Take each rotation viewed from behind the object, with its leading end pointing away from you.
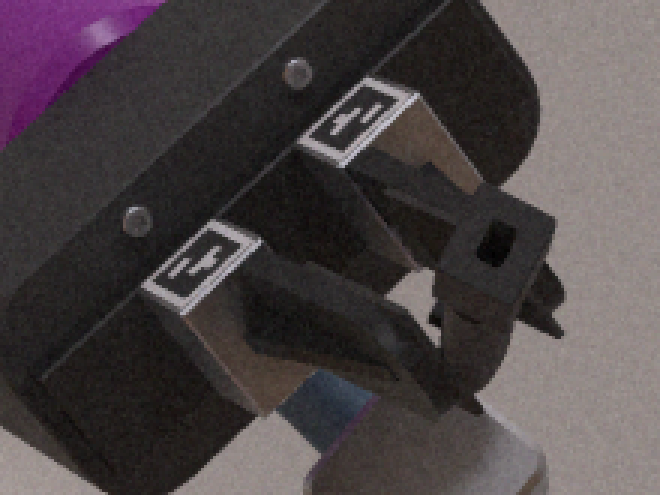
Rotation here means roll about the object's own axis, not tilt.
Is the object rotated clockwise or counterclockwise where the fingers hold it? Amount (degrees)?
18° clockwise
